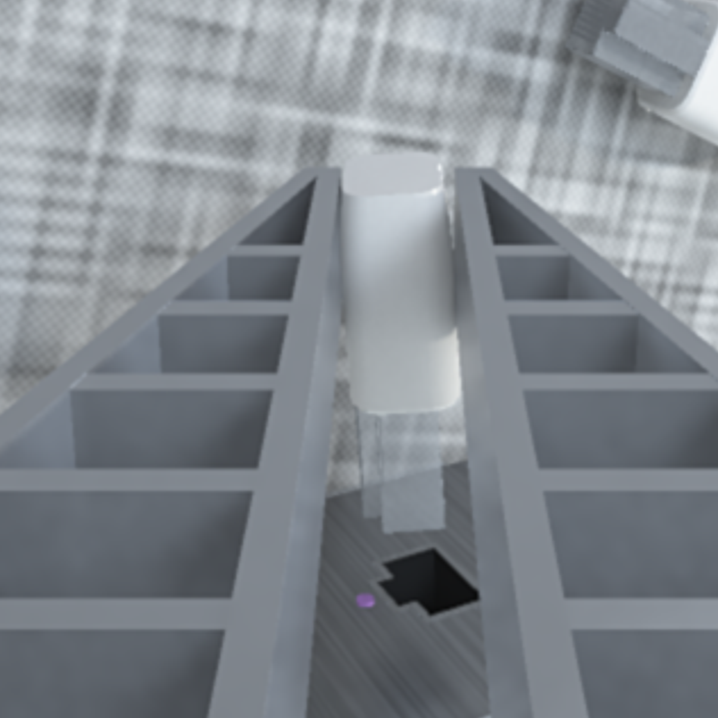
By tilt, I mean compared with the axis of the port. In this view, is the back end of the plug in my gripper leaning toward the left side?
Yes

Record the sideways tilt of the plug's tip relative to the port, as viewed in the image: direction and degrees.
Right, 2°

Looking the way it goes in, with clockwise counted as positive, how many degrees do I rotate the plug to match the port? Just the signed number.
-27

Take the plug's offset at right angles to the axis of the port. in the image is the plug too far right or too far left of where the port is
too far left

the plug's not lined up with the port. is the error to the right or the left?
to the left

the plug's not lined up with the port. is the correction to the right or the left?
to the right

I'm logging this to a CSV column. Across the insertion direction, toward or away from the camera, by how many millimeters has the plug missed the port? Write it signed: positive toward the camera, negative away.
3

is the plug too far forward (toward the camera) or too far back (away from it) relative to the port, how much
too far forward, 3 mm
